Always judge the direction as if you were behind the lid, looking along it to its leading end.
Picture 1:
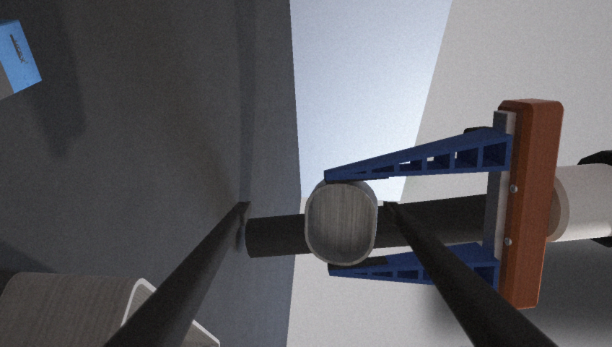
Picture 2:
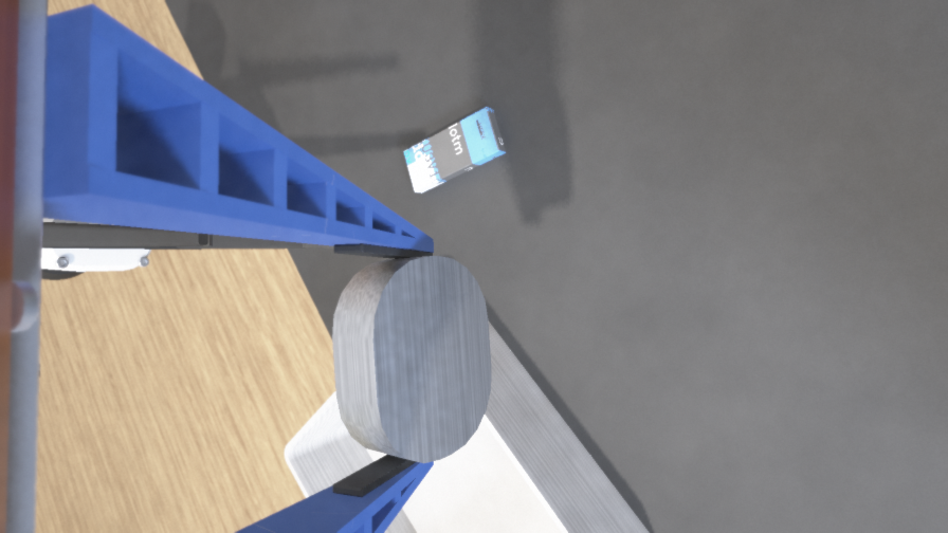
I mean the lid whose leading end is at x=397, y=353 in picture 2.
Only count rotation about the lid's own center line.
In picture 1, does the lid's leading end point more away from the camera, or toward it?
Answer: Toward
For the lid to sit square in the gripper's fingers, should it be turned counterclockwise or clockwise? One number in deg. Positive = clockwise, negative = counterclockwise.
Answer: 4
